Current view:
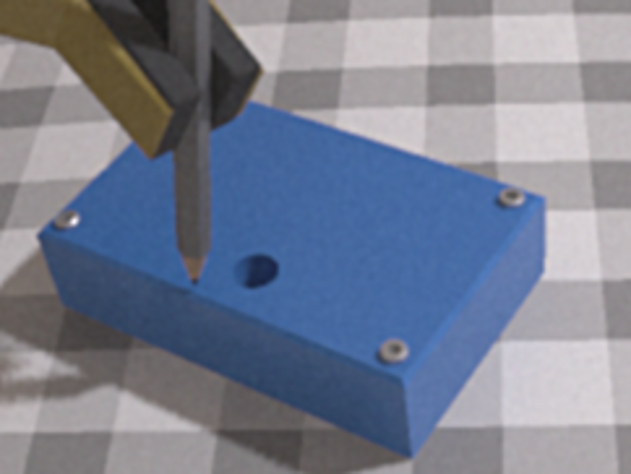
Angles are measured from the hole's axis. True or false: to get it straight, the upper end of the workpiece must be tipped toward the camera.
True
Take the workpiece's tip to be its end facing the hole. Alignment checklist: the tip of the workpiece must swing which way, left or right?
right
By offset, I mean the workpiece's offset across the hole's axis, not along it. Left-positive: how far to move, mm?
-12.7 mm
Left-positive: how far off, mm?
12.7 mm
